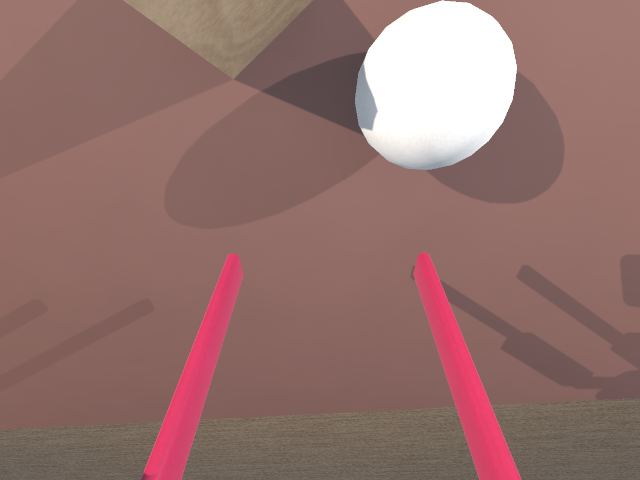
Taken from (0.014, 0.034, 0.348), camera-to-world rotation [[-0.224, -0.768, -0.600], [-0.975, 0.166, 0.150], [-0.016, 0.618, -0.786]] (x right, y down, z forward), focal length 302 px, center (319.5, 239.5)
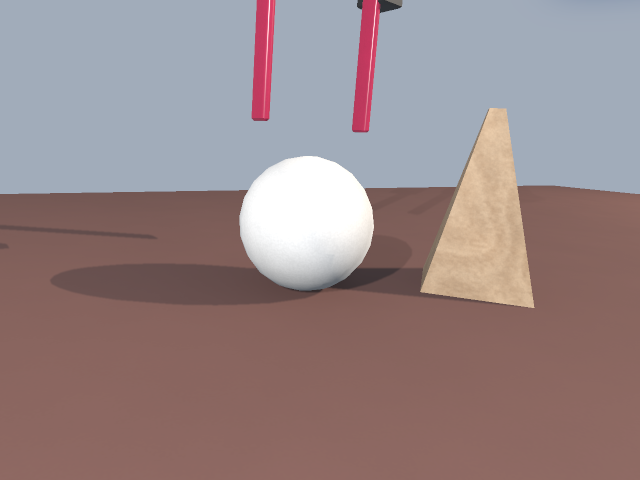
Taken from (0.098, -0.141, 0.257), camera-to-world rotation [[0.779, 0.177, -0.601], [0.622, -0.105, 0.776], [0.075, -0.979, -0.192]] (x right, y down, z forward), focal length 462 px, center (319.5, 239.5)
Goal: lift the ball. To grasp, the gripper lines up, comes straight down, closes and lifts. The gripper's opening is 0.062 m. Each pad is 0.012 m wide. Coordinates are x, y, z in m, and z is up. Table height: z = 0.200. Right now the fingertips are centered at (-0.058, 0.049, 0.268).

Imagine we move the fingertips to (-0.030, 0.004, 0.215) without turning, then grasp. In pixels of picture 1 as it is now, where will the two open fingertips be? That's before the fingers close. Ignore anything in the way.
(344, 114) and (492, 111)

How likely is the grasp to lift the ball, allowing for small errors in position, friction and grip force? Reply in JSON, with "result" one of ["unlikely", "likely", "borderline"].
{"result": "likely"}
